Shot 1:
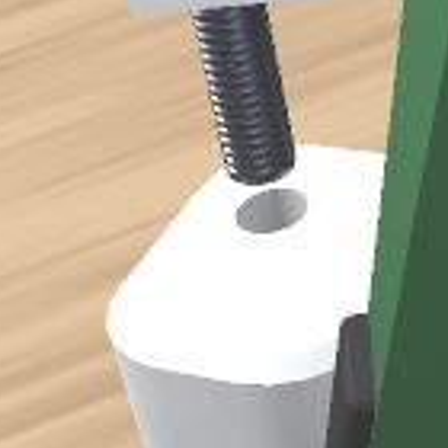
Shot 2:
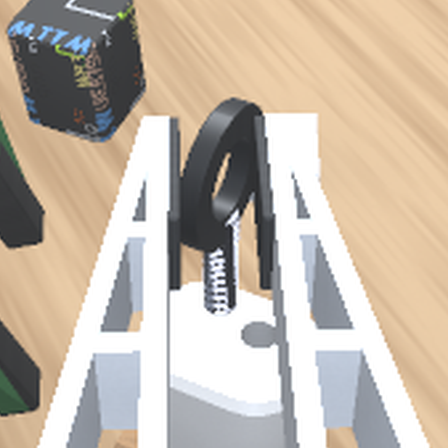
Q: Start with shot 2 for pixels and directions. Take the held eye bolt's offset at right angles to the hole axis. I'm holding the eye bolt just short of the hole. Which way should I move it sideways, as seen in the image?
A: Right.

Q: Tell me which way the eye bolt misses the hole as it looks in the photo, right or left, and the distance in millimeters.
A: Left, 7 millimeters

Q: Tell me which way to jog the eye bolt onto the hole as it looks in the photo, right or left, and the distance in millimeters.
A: Right, 7 millimeters

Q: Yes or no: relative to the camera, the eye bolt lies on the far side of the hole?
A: No

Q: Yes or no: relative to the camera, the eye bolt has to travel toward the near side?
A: No

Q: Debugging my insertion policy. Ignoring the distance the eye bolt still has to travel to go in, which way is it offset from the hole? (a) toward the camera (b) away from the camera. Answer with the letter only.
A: a
